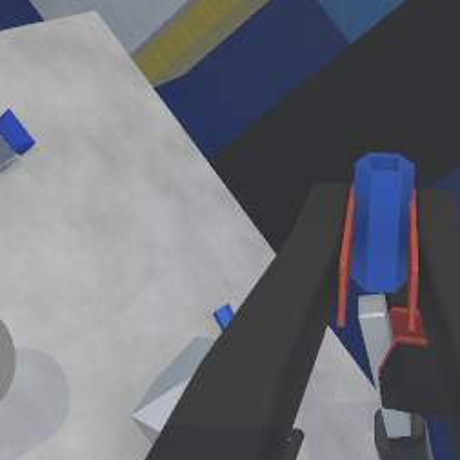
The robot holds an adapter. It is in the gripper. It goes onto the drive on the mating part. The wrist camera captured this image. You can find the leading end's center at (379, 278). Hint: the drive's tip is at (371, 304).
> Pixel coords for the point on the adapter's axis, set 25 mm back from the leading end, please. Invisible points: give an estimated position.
(384, 180)
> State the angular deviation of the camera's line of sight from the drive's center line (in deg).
39.7°
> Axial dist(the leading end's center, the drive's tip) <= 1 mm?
No
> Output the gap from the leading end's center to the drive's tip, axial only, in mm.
6.2 mm
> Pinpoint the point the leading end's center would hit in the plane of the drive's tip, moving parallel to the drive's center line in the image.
(383, 296)
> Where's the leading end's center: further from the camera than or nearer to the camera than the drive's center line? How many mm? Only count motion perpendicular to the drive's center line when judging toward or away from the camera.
Further, 1.4 mm
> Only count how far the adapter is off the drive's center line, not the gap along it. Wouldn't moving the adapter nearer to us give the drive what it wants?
Yes
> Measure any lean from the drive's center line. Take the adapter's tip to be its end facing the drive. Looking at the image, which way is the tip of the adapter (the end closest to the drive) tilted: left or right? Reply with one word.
left
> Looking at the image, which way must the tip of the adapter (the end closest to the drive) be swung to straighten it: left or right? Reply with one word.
right
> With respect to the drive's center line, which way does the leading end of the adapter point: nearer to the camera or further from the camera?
Nearer
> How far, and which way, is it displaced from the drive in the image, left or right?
3.2 mm right
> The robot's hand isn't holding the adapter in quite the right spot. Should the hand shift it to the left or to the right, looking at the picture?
It should shift it to the left.
